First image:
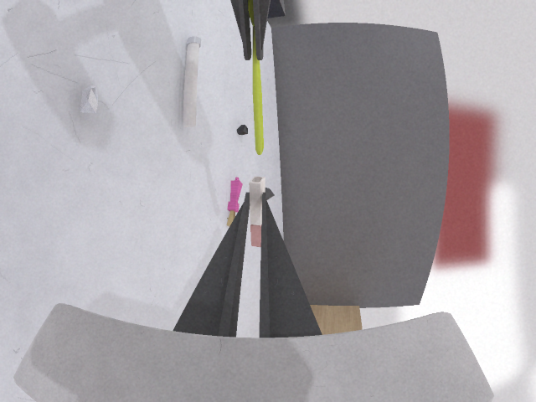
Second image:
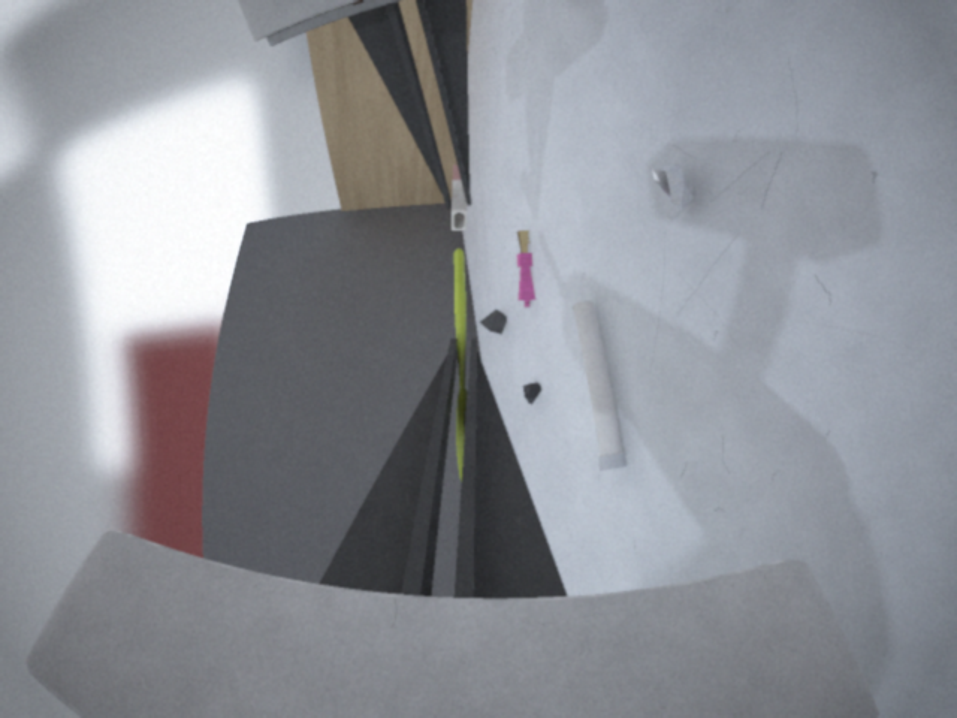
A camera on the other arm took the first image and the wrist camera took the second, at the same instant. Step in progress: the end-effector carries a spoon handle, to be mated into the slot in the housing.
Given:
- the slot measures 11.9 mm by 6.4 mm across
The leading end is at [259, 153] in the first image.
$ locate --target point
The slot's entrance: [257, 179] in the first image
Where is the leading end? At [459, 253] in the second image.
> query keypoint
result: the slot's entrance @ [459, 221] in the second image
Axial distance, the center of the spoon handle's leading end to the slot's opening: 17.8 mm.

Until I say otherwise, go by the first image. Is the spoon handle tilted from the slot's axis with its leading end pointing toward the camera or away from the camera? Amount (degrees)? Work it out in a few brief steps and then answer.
If it were straight, the spoon handle would be seen about 76° from end-on
It's seen about 70° from end-on
Its tail end leans 76 - 70 = 6° toward the camera, so its leading end points away from the camera
Answer: away, 6°

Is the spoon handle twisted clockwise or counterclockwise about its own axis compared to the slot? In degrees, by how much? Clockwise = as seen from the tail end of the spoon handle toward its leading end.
counterclockwise, 2°

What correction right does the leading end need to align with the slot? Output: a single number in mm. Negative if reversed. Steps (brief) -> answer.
Leading end at [259, 153], slot at [257, 179]
Gap along the axis ≈ 17.8 mm
Pushed straight in, it lands at [260, 175]
Its miss has a component of 3.0 px right
Scale that way ≈ 1.29 px/mm
Offset = 3.0 / 1.29 = 2.3 mm
Answer: -2.3

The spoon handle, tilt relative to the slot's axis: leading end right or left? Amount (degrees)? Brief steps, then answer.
Leading end at [259, 153]
50 mm back along its center line: [257, 88]
If it were straight, that would be at [259, 87]
The difference has a component of 2.7 px left
At about 1.41 px/mm, that's 2.7 / 1.41 = 1.9 mm
Its tail end leans asin(1.9 / 50) = 2° that way, so its leading end points right
Answer: right, 2°

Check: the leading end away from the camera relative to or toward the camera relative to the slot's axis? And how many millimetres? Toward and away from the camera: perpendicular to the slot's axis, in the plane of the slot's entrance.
away, 9.6 mm
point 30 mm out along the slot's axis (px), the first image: [256, 140]
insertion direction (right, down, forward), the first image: [-0.01, 0.90, 0.44]
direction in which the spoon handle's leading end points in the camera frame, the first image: [0.03, 0.85, 0.53]
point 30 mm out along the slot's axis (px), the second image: [459, 253]
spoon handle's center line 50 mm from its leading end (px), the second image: [460, 312]
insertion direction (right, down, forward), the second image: [-0.03, -0.82, 0.58]
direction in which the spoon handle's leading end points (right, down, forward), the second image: [-0.05, -0.75, 0.66]
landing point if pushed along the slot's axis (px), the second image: [459, 234]

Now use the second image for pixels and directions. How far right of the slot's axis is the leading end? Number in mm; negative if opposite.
0.0
